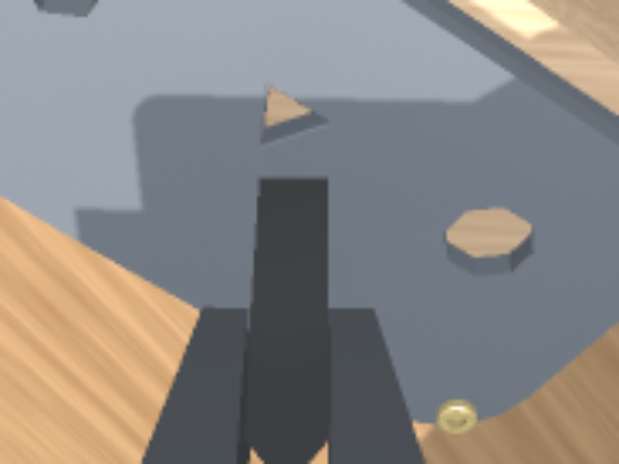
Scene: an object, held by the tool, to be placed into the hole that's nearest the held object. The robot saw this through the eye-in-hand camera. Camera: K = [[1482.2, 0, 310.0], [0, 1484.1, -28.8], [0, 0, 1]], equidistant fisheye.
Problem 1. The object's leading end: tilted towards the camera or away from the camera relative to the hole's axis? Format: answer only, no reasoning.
away
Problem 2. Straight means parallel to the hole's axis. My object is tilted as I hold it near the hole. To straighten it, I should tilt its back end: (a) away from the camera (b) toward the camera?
a
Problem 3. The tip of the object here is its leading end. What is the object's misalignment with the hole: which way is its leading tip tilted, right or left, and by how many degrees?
Left, 2 degrees
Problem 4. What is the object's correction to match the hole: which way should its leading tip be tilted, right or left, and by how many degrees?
Right, 2 degrees
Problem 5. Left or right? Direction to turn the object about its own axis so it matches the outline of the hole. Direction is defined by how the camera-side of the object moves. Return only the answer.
right
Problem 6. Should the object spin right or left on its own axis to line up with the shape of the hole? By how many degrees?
right, 36°
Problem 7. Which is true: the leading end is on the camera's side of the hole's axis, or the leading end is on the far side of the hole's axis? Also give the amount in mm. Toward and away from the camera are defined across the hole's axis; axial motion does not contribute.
far side, 4.9 mm
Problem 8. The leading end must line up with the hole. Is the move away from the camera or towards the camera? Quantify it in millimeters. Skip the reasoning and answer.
towards, 4.9 mm
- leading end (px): [293, 194]
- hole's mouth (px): [286, 119]
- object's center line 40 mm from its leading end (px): [286, 445]
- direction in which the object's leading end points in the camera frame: [0.00, -0.42, 0.91]
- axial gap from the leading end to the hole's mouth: 7.1 mm
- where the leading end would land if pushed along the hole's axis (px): [297, 155]
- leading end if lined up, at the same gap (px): [282, 157]
